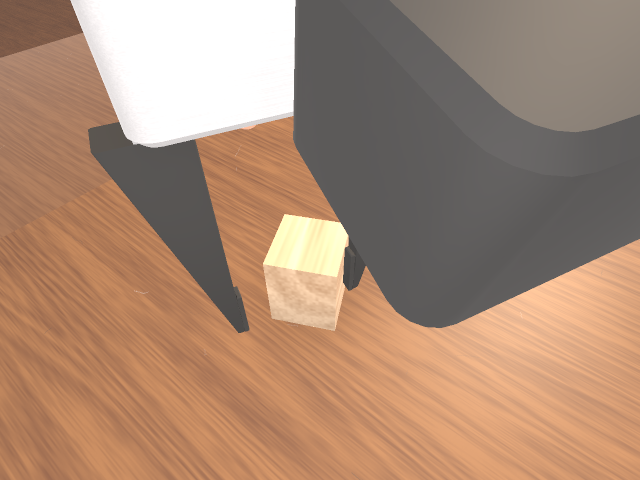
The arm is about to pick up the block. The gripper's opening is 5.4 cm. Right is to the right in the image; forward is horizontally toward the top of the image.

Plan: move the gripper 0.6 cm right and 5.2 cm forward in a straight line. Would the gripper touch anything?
Yes.
